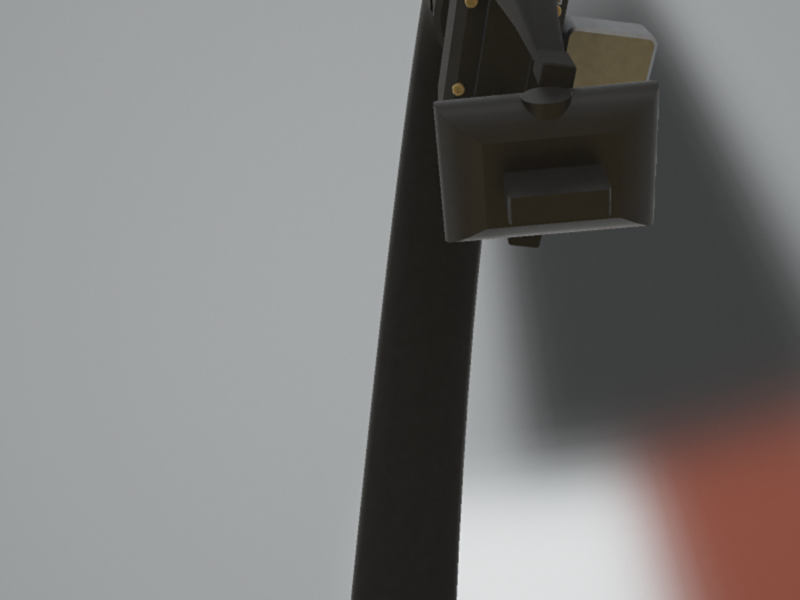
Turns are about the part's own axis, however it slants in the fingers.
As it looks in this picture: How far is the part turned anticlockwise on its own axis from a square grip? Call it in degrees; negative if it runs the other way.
+12.5
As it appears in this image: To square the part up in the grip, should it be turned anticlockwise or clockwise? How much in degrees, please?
clockwise, 12.5°
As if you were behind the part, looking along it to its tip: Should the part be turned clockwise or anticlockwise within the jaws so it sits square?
anticlockwise
